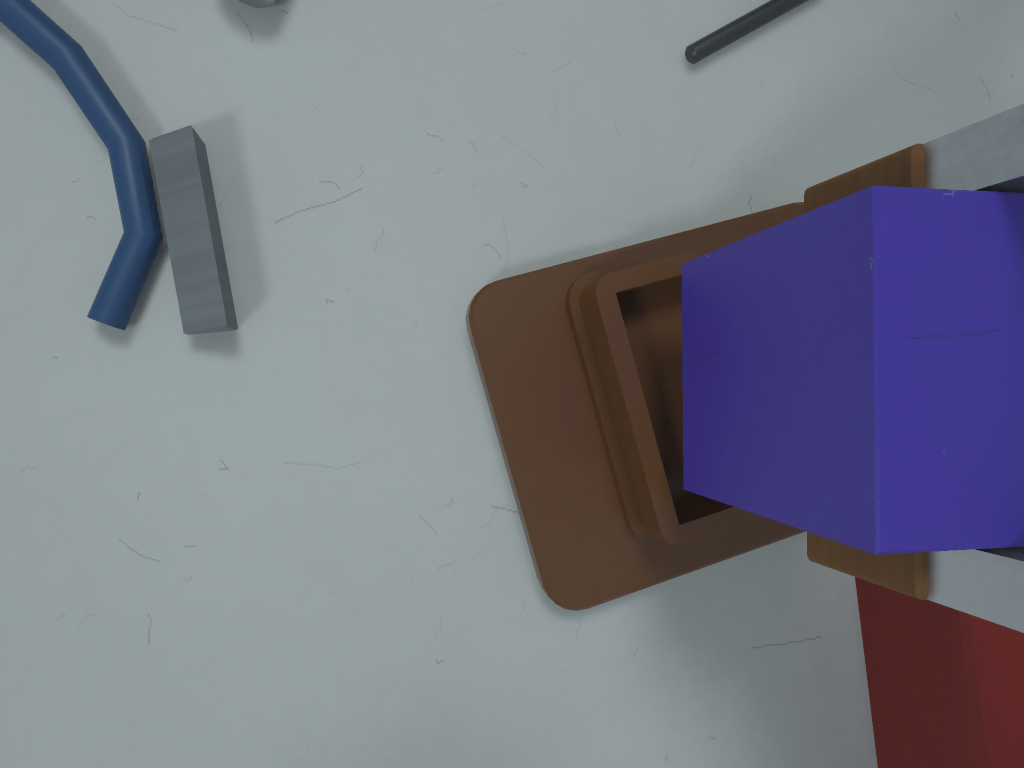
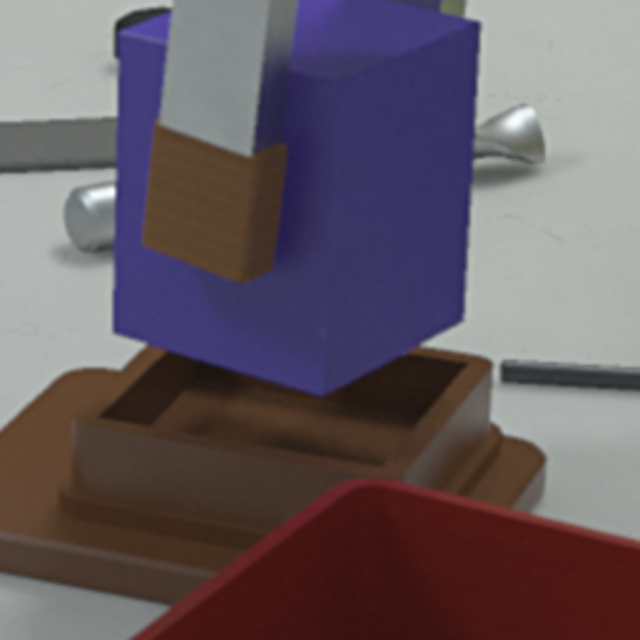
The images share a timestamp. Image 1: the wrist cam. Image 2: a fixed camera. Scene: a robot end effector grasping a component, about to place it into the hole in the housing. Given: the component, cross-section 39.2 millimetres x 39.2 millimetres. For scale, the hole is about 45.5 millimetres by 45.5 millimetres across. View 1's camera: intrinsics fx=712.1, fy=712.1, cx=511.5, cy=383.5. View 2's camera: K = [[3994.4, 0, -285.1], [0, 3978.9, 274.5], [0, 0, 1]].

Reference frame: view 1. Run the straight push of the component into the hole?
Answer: Not yet. Twist the component 16 deg counterclockwise, as seen from its tail end. Then push it straight in.
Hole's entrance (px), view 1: (755, 376)
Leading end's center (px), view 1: (784, 376)
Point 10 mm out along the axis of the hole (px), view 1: (783, 376)
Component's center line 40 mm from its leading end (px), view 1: (964, 371)
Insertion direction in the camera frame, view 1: [-0.18, 0.00, 0.98]
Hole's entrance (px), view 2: (286, 389)
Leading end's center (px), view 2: (288, 329)
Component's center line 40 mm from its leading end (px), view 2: (298, 85)
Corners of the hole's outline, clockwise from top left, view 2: (96, 417), (198, 319), (469, 362), (381, 467)
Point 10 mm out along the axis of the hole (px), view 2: (288, 330)
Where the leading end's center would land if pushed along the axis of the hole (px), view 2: (285, 389)
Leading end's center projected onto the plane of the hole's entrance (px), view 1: (755, 377)
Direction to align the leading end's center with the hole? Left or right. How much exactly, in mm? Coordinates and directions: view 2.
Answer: 0.0 mm
